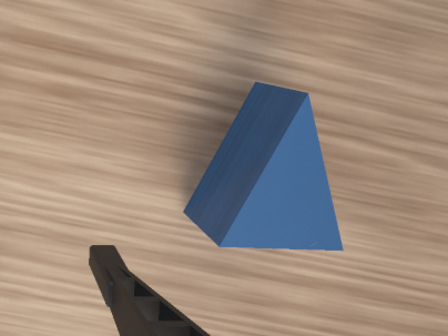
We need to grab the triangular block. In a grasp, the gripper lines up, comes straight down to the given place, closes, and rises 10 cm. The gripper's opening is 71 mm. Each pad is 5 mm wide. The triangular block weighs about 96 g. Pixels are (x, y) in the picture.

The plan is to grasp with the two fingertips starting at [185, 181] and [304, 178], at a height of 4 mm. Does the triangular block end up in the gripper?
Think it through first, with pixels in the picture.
Way in: clear.
The fingers overlap it by 37 mm from their tips.
Width at the pads: 49 mm
Once gripped, the pads press on it about 20° from head-on.
Weight: about 96 g
Center of mass: [263, 184], 4 mm horizontally from the middle of where it's gripped
The pads can hold that.
Answer: Yes
